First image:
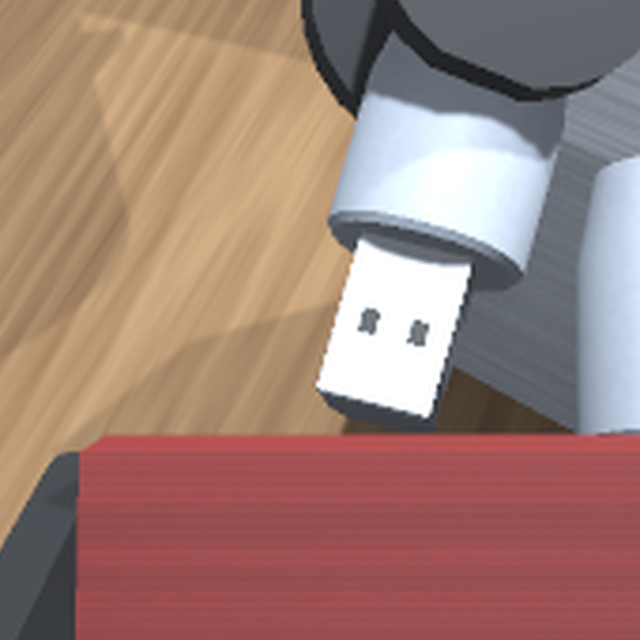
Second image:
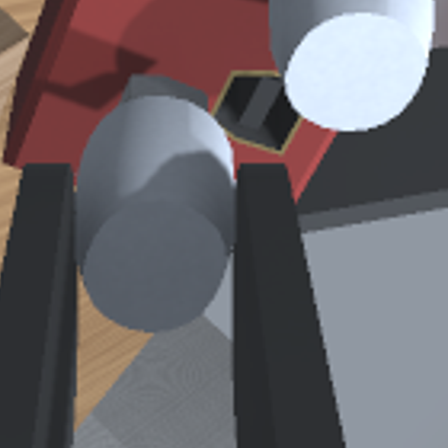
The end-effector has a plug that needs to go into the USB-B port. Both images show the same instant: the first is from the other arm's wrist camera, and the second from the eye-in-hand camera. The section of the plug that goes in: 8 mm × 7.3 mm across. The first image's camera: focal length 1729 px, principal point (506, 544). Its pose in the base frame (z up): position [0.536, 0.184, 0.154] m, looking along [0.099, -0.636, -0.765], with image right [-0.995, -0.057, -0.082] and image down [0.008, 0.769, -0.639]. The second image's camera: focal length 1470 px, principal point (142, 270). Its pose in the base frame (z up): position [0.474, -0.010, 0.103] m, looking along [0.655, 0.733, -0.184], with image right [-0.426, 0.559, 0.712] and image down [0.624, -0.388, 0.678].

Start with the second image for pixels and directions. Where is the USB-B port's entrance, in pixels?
(260, 108)
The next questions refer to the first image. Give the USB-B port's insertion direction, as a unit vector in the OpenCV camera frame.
[0.00, 1.00, -0.08]
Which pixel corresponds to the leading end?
(377, 417)
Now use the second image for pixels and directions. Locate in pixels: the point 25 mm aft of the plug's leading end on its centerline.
(154, 237)
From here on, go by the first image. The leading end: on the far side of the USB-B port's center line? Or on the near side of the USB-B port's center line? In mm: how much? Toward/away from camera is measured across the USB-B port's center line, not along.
far side, 10.5 mm
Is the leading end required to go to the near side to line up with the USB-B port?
yes
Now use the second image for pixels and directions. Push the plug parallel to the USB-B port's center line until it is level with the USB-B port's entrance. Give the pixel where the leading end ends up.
(156, 88)
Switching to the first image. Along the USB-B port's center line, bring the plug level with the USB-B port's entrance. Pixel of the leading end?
(377, 472)
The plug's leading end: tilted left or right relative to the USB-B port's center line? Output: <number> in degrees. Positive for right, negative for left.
-15
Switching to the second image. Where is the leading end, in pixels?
(155, 113)
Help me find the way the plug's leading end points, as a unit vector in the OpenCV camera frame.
[0.01, -0.50, 0.87]
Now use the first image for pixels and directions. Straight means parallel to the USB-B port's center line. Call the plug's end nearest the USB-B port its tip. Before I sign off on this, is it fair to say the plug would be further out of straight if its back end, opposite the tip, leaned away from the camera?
Yes
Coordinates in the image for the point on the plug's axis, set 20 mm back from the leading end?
(452, 154)
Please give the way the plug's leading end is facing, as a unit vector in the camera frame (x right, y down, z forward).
[-0.26, 0.96, -0.13]
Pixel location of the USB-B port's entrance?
(387, 452)
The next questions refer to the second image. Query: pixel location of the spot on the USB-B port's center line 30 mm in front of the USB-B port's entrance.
(263, 332)
